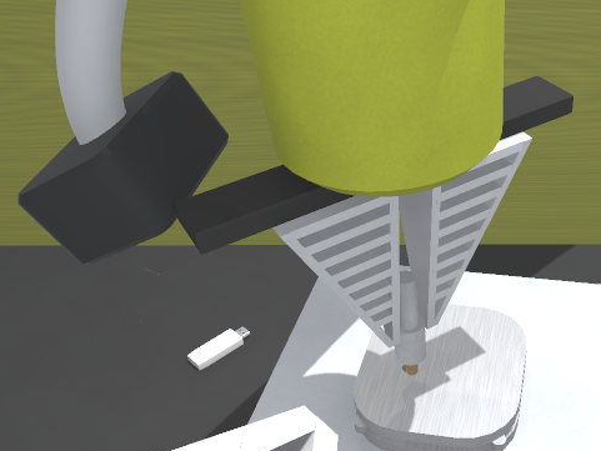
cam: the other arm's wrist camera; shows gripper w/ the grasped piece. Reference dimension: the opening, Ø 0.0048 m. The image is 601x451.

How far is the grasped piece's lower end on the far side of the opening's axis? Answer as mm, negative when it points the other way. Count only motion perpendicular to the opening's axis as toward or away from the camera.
-7

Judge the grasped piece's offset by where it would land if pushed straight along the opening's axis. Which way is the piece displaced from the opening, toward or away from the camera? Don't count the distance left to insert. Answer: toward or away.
toward
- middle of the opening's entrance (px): [408, 367]
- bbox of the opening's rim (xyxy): [402, 362, 415, 372]
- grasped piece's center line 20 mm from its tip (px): [408, 330]
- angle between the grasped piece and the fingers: 1 degree
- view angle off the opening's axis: 43 degrees
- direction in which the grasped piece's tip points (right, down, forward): [0.02, 0.72, 0.69]
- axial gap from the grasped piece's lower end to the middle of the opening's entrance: 5 mm
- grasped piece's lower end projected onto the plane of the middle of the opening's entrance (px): [412, 380]
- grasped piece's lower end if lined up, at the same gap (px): [408, 357]
